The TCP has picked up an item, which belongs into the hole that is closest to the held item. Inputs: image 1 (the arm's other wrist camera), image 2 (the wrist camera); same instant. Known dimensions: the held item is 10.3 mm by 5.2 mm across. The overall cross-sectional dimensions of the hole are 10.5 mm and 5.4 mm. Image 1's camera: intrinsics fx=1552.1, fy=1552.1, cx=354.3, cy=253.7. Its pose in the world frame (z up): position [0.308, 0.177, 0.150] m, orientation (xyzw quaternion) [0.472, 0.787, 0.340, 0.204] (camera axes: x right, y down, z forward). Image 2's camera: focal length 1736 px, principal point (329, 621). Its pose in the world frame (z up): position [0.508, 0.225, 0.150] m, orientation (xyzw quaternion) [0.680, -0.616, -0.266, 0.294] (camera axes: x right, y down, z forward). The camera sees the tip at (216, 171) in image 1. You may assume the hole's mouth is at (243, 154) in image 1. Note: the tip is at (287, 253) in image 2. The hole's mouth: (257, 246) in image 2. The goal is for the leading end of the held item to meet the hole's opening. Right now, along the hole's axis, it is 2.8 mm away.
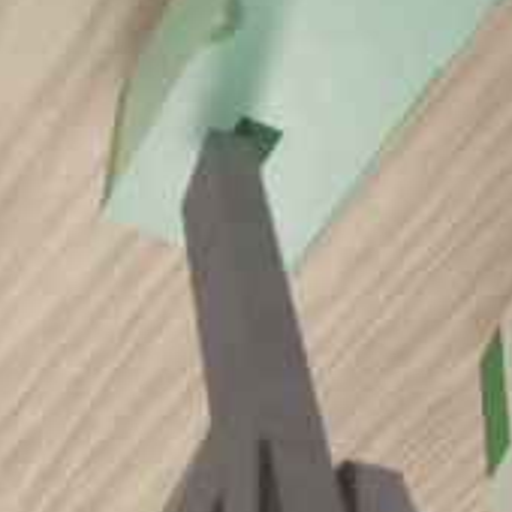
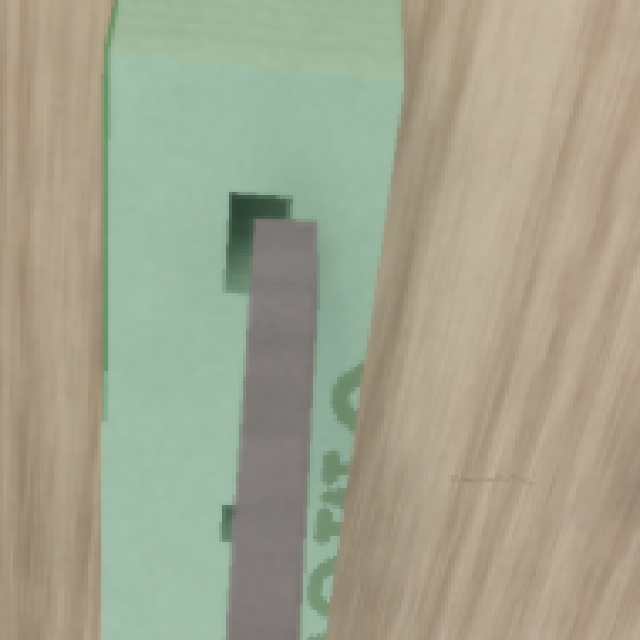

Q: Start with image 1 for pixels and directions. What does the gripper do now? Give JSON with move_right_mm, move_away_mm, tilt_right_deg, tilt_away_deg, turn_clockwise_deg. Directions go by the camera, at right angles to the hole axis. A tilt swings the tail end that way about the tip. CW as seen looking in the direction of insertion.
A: {"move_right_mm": 2.9, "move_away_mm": -0.4, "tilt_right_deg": -7, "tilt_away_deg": 18, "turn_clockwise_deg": 6}
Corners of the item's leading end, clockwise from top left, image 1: (211, 129), (248, 140), (221, 212), (184, 202)
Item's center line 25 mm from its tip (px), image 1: (237, 285)
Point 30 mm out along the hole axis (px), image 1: (229, 359)
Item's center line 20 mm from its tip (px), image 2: (275, 455)
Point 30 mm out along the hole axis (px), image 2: (246, 475)
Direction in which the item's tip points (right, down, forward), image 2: [0.04, -0.91, 0.41]
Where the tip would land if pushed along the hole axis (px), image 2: (288, 234)
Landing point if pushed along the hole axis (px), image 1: (217, 154)
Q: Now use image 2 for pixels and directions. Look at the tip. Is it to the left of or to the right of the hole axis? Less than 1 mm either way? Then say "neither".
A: Right
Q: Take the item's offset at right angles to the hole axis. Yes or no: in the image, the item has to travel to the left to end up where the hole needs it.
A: Yes
